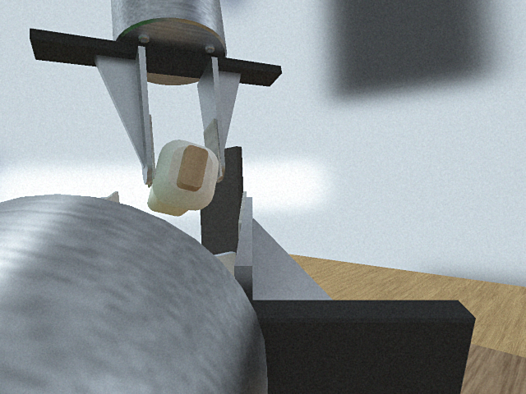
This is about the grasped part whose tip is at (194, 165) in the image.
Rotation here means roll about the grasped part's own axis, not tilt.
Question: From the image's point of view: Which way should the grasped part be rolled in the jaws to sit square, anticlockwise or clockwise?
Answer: Anticlockwise
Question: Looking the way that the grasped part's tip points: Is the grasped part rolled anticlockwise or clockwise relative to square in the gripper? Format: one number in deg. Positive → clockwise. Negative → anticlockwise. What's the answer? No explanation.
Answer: -17
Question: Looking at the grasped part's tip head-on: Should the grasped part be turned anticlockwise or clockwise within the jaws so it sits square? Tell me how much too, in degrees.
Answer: 17° anticlockwise
